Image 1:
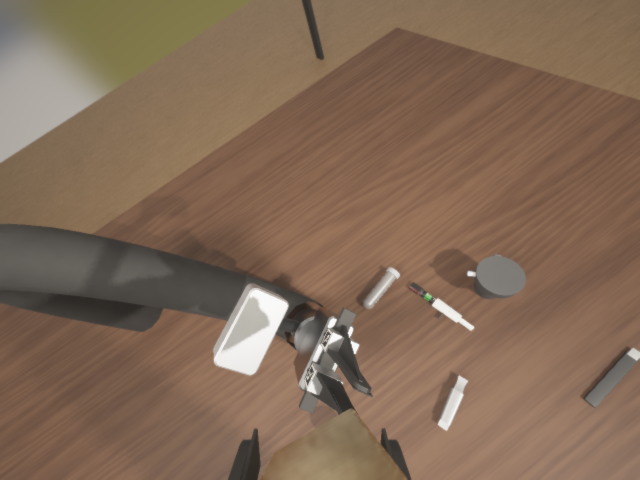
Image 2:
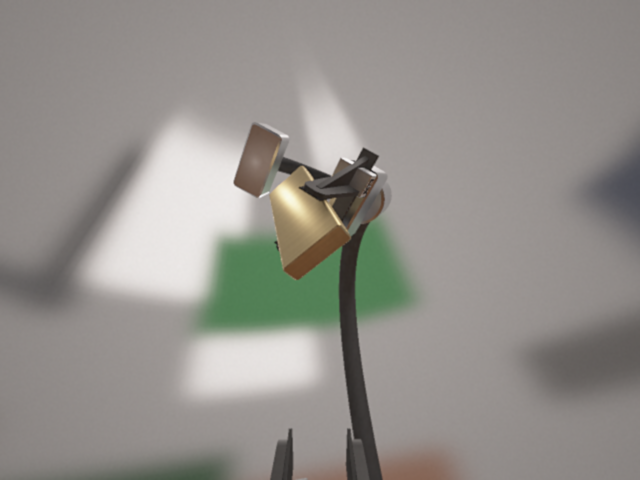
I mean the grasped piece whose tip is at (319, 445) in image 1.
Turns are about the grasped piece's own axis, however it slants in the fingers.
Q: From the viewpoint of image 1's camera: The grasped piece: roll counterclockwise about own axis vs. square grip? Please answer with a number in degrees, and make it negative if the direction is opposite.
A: 25

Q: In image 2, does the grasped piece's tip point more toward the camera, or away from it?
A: toward
